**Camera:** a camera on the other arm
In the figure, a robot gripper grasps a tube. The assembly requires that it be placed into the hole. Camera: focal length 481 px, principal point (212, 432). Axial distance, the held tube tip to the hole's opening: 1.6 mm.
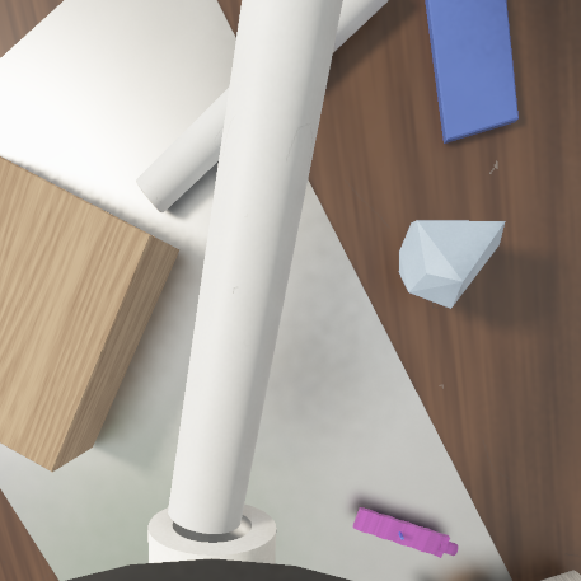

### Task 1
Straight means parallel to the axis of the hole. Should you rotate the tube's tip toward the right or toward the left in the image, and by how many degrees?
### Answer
Toward the right, 9°
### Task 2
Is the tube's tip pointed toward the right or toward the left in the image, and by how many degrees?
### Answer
Toward the left, 9°
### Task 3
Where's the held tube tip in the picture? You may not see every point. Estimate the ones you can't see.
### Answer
(204, 515)
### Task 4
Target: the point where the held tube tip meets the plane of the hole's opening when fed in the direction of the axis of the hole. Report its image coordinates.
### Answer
(204, 521)
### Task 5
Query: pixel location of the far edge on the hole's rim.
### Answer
(211, 508)
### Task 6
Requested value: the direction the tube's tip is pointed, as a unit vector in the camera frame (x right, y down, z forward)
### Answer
[-0.16, 0.94, 0.29]
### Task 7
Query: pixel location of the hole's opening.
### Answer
(212, 524)
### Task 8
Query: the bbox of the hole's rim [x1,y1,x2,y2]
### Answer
[172, 508, 251, 542]
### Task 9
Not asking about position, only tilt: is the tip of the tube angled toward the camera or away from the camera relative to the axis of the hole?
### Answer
Away
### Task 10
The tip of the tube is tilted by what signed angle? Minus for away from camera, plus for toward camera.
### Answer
-3°
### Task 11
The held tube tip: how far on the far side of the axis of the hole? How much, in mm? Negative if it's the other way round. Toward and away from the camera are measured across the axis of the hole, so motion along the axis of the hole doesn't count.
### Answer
2
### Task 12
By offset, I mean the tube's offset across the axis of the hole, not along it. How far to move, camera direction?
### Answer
2 mm toward the camera.
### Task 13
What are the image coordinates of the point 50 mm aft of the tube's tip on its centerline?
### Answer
(239, 310)
